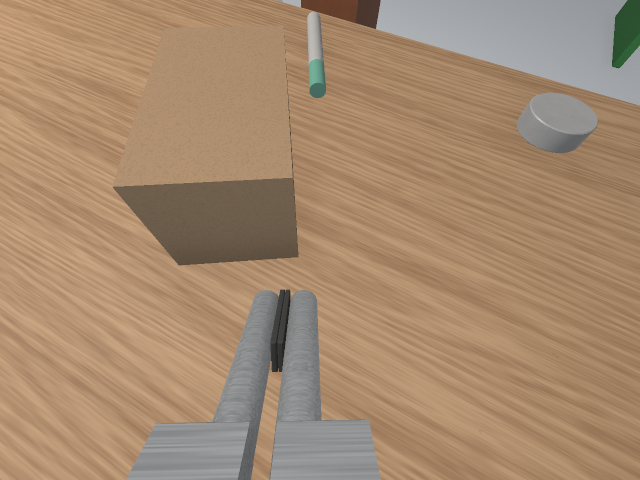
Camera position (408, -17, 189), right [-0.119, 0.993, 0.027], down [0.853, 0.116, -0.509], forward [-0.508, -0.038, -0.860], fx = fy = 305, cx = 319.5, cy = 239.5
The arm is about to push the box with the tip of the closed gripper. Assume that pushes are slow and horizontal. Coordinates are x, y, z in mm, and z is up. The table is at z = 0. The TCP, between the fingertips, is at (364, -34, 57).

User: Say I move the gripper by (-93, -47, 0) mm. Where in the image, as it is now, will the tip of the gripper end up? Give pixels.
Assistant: (235, 145)

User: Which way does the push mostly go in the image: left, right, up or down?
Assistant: up

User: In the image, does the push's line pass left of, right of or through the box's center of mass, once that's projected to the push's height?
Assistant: Through it

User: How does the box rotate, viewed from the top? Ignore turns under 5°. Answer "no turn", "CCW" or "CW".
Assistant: no turn

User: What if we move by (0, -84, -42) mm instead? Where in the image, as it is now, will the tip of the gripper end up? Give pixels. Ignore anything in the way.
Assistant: (147, 308)

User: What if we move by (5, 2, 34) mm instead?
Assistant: (280, 283)
